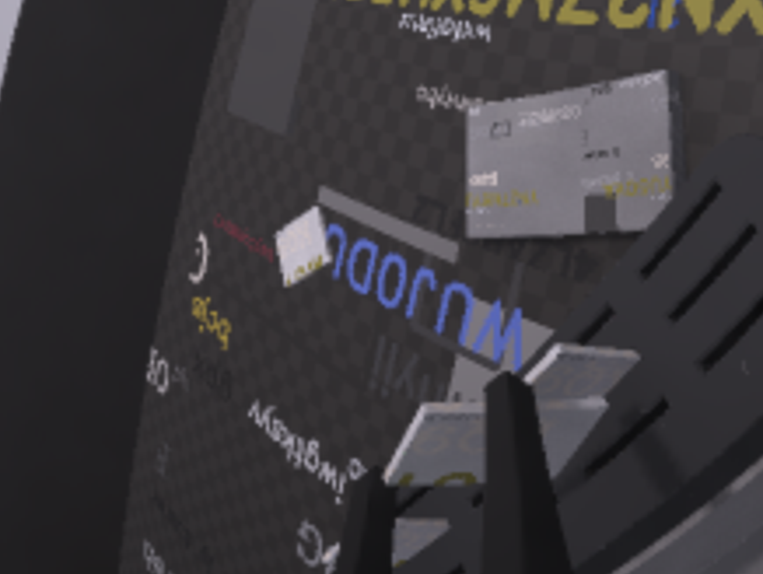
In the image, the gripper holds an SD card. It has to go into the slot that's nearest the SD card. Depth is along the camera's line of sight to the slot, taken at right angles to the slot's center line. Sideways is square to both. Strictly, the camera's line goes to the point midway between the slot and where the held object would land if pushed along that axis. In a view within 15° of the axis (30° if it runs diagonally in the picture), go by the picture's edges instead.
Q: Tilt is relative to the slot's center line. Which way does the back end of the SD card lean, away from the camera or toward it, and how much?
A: Away from the camera, 13.4 degrees.
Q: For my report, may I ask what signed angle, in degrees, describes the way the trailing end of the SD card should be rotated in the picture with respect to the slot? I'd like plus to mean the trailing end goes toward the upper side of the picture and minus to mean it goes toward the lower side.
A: +5.6°
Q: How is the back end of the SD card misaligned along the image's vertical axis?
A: Tilted down
